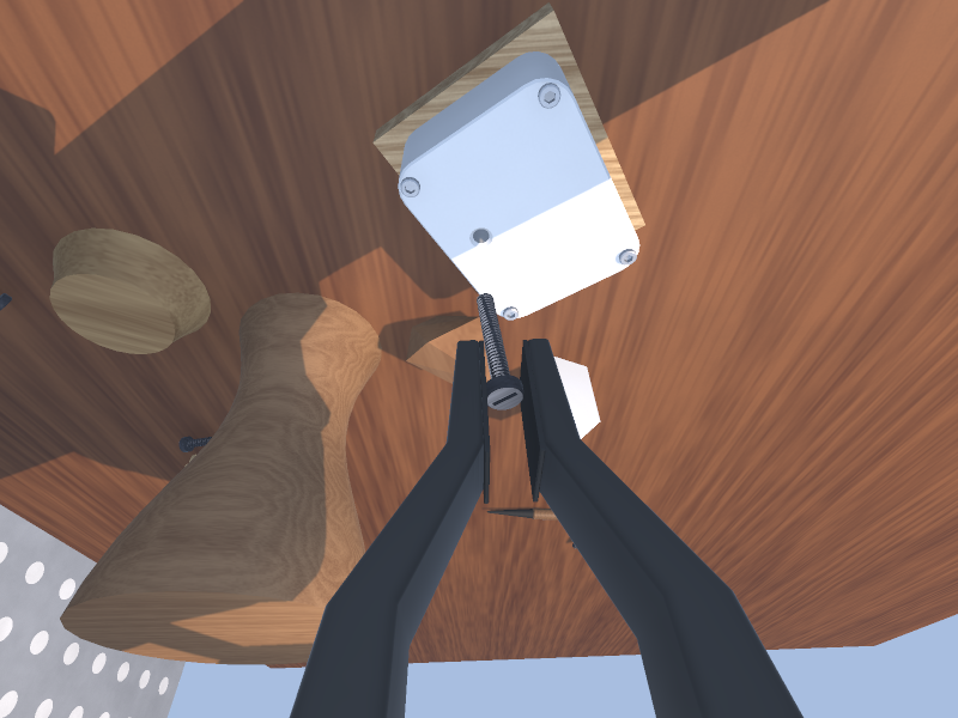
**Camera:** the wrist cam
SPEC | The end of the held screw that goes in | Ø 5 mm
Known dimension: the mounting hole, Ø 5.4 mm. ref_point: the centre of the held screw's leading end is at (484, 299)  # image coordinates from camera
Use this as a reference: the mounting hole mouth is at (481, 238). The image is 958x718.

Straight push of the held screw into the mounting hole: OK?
Not yet. Tilt the held screw's back end 5 degrees left, pivoting on its tip. Then guide it straight in.
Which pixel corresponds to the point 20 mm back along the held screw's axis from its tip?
(494, 349)
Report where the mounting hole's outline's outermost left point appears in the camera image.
(473, 238)
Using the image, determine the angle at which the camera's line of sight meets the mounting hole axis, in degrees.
33
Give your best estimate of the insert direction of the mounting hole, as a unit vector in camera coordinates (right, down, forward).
[-0.03, -0.73, 0.68]
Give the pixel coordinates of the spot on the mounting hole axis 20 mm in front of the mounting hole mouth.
(483, 275)
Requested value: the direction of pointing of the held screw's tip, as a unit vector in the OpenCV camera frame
[-0.12, -0.73, 0.67]
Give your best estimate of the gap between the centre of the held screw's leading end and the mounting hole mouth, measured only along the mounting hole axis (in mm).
31
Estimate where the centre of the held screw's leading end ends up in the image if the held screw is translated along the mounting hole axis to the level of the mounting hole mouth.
(481, 238)
